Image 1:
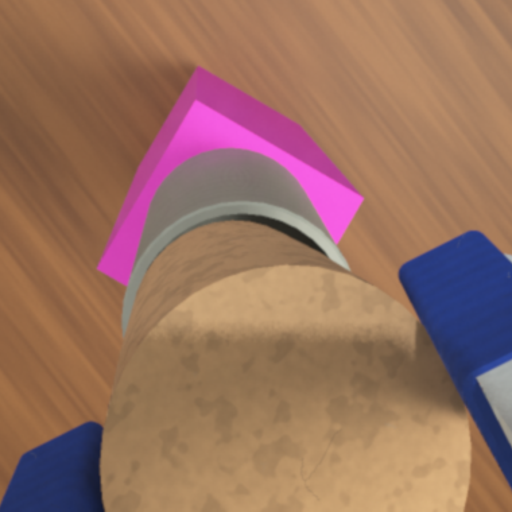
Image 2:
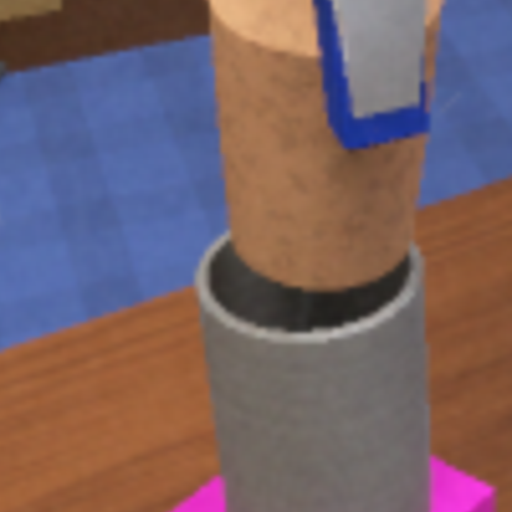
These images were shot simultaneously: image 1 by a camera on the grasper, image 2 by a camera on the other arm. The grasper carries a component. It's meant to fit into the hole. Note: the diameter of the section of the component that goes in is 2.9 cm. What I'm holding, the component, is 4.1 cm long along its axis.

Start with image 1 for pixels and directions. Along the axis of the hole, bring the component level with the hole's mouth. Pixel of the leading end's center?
(231, 307)
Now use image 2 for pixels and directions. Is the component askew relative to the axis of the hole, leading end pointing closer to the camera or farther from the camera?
farther
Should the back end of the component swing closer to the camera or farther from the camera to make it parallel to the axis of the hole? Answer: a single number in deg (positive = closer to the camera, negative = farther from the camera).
-6
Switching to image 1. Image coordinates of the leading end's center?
(233, 324)
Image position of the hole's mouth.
(242, 322)
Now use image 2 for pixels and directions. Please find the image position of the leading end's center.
(321, 228)
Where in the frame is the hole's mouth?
(308, 268)
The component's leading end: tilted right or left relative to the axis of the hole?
left
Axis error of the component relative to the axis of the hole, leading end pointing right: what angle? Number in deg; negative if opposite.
-4
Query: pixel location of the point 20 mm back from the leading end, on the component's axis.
(323, 116)
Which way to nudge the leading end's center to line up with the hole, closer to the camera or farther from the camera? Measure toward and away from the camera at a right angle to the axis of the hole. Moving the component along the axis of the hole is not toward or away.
closer
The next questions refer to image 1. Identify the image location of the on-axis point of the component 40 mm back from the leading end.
(287, 452)
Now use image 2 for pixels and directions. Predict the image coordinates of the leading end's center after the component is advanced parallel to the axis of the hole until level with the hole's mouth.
(324, 263)
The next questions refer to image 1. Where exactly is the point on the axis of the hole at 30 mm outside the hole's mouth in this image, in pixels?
(256, 429)
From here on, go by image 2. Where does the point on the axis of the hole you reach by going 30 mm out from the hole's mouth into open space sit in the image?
(292, 91)
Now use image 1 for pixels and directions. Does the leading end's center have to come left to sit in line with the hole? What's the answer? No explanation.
no
